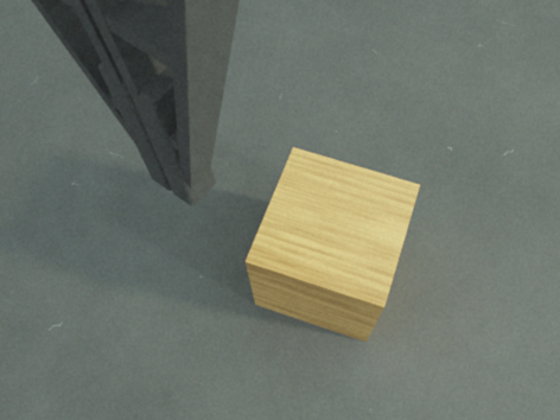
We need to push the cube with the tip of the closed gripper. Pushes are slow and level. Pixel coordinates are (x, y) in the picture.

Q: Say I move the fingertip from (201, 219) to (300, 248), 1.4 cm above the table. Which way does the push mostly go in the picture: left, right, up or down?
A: right

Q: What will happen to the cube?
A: It slides along with almost no turn.
